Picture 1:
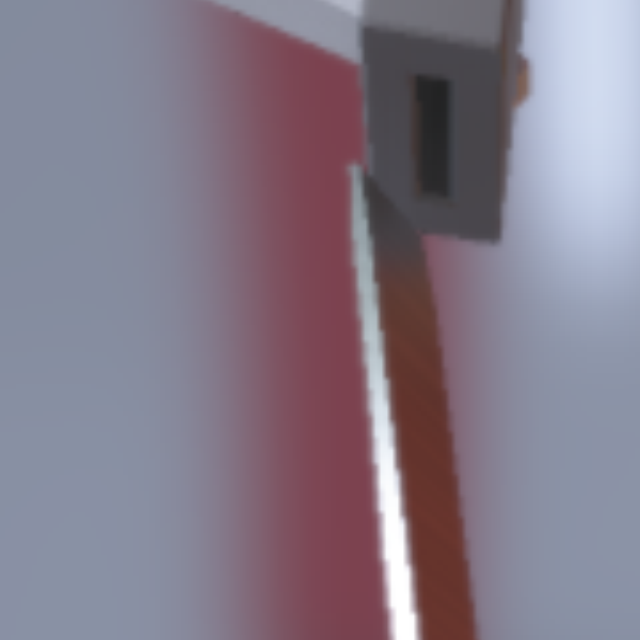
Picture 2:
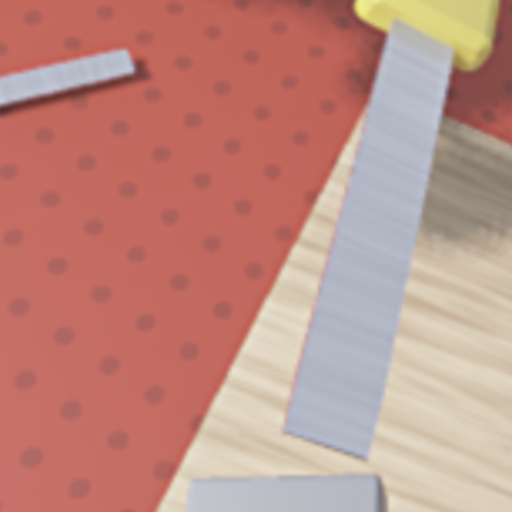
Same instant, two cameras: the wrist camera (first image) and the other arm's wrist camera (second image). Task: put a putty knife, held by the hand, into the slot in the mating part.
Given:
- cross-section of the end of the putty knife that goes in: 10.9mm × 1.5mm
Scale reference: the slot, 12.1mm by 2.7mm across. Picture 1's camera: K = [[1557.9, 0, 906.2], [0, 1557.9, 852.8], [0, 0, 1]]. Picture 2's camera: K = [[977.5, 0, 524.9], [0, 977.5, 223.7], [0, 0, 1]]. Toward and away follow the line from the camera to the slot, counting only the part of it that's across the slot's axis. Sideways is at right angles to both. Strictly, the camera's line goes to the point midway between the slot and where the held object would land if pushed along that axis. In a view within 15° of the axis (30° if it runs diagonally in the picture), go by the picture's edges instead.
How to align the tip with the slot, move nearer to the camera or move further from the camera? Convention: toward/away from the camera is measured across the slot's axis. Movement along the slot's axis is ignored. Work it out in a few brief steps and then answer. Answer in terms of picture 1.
Picture 1: tip at (387, 203), slot at (434, 143)
Picture 2: tip at (325, 446), slot at (293, 488)
Let g be the gap along the axis, d the offset away from picture 1's camera, and s the offset to the right in picture 1
s ≈ -3.0 mm
In picture 1 it looks 5.7 mm out along the axis: 0.65 g + 0.76 d + 0.01 s = 5.7
In picture 2 it looks 4.7 mm out along the axis: 0.97 g + 0.07 d - 0.23 s = 4.7
Solving: g = 3.8 mm, d = 4.3 mm
Answer: Nearer

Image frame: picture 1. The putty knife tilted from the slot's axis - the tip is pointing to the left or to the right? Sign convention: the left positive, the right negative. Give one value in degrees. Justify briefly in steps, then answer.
Tip at (387, 203)
30 mm back along its center line: (423, 507)
If it were straight, that would be at (347, 474)
The difference has a component of 81.0 px to the right
At about 13.37 px/mm, that's 81.0 / 13.37 = 6.1 mm
Its back end leans asin(6.1 / 30) = 12° that way, so its tip points to the left
Answer: 12

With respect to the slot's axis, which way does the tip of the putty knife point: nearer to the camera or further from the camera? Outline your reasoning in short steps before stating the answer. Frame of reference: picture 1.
If it were straight, the putty knife would be seen about 43° from end-on
It's seen about 50° from end-on
Its back end leans 50 - 43 = 7° further from the camera, so its tip points nearer to the camera
Answer: Nearer

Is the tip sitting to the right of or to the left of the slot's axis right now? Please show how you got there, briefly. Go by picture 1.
Tip at (387, 203), slot at (434, 143)
Gap along the axis ≈ 3.8 mm
Pushed straight in, it lands at (392, 172)
Its miss has a component of 37.5 px to the left
Scale that way ≈ 12.39 px/mm
Offset = 37.5 / 12.39 = 3.0 mm
Answer: Left

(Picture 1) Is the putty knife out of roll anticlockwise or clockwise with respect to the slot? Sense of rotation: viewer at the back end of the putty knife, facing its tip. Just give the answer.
Anticlockwise
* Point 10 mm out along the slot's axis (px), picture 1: (423, 225)
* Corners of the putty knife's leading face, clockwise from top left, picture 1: (350, 165), (358, 162), (422, 238), (415, 240)
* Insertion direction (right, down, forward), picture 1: [-0.04, -0.89, 0.45]
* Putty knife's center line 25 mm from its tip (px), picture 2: (366, 272)
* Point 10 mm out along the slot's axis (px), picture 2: (299, 404)
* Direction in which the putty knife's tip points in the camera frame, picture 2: [-0.08, 0.76, -0.64]
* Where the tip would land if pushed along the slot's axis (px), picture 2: (323, 479)

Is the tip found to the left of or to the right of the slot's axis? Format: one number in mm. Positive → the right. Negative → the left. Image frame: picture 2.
3.3
